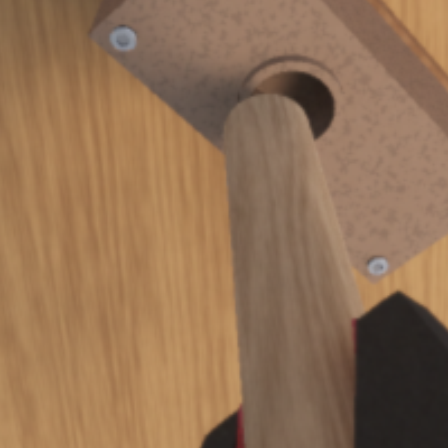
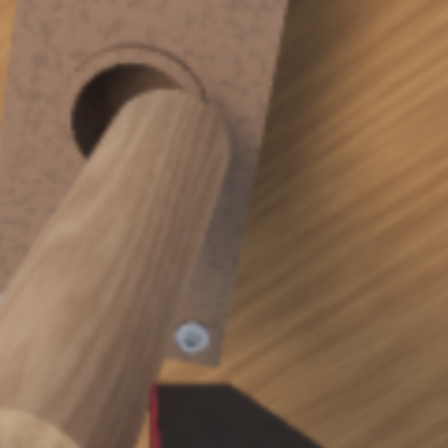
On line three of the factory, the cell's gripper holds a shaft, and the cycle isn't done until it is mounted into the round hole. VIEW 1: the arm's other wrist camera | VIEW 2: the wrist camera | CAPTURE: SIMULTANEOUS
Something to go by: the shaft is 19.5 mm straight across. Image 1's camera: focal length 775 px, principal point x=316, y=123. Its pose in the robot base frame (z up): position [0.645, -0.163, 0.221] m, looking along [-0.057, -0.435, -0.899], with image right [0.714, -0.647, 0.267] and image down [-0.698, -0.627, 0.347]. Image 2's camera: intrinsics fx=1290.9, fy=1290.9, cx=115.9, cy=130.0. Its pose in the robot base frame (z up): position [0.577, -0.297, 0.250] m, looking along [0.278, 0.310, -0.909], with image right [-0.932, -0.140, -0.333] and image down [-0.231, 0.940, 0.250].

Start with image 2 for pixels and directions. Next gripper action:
Tilt the shaft's back end 5° to the right, pivoting on its leading end. Shift the shaft 0.0065 m to the left and 0.0013 m toward the viewer. Then guide it straight in.
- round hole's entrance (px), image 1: x=291, y=110
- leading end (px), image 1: x=266, y=133
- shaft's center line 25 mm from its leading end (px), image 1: x=277, y=190
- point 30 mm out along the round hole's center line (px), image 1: x=299, y=185
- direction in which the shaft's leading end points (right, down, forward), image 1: [-0.14, -0.44, 0.89]
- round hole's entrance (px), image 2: x=132, y=122
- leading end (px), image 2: x=168, y=148
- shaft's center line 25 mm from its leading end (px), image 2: x=141, y=204
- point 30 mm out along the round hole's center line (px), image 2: x=115, y=185
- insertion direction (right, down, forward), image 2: [0.09, -0.30, 0.95]
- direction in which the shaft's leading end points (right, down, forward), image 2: [0.19, -0.30, 0.93]
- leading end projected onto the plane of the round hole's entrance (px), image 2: x=170, y=138
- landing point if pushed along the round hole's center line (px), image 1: x=266, y=121
